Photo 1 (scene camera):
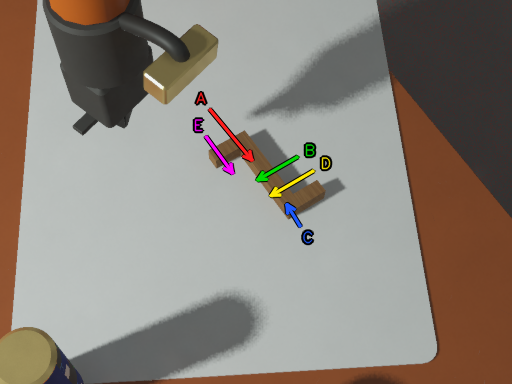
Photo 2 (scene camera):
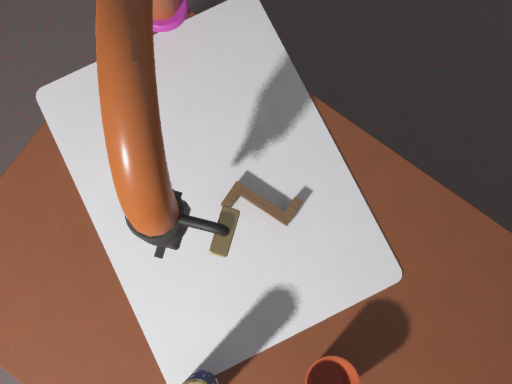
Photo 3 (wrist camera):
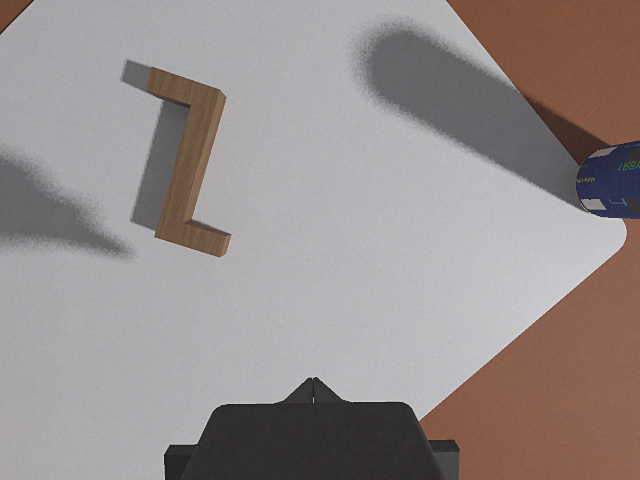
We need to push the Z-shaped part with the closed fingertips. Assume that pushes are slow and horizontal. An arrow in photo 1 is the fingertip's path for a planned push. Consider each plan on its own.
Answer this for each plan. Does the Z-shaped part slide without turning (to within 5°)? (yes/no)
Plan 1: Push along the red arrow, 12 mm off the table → yes
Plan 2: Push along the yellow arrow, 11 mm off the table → no
